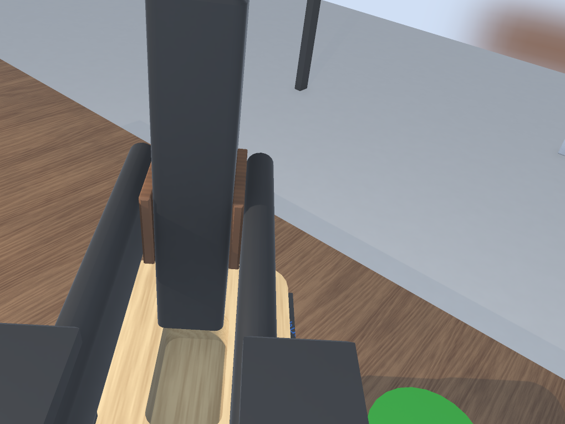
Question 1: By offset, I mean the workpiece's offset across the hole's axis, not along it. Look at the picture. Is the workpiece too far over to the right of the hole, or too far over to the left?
right
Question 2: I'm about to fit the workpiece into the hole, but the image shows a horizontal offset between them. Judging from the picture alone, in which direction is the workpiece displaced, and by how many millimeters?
Right, 1.4 mm.
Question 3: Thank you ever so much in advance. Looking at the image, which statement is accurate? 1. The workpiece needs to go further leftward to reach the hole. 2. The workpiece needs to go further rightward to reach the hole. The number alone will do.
1
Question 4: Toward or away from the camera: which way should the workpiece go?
Away from the camera
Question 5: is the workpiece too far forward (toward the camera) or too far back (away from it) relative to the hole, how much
too far forward, 1.0 mm
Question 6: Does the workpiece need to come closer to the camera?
No.
